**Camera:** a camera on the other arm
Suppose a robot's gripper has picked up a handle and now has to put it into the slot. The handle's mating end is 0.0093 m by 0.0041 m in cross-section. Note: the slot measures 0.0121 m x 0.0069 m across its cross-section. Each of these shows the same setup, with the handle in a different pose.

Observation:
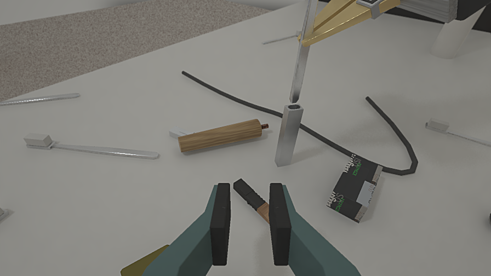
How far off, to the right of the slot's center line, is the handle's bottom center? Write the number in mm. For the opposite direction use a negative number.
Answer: -1.5

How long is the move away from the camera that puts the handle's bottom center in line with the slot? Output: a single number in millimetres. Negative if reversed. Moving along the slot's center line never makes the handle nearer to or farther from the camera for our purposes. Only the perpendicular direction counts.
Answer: 1.0

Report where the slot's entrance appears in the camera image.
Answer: (294, 106)

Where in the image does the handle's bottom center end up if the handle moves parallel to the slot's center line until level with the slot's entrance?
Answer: (292, 107)

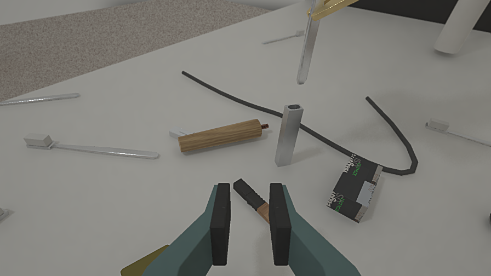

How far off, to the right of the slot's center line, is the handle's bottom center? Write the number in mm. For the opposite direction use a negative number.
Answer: 1.1

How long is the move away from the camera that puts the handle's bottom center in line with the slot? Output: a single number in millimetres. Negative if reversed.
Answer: -0.7

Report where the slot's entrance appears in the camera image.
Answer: (294, 106)

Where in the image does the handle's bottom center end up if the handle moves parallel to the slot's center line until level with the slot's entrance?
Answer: (295, 106)
